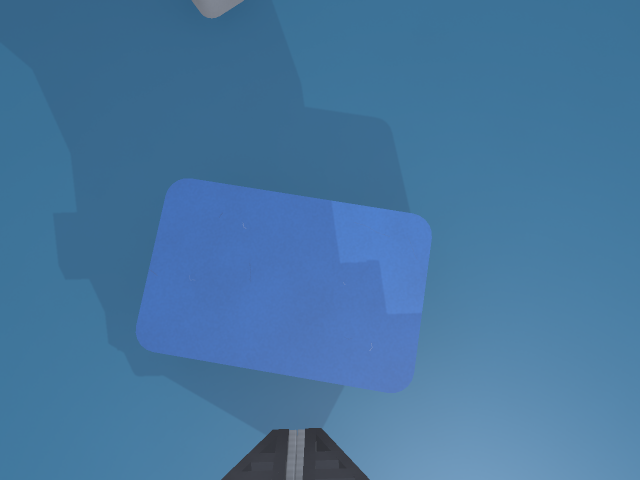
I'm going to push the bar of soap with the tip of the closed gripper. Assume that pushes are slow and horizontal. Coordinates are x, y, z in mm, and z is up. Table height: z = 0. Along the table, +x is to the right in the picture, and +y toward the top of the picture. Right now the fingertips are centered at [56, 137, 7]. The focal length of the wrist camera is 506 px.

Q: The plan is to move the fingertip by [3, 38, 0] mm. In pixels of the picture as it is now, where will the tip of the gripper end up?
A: [310, 314]

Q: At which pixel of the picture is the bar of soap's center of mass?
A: [288, 284]

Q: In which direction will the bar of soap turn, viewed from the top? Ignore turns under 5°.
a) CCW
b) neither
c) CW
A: a

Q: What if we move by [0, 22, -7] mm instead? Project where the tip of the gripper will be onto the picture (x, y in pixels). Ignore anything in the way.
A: [301, 365]
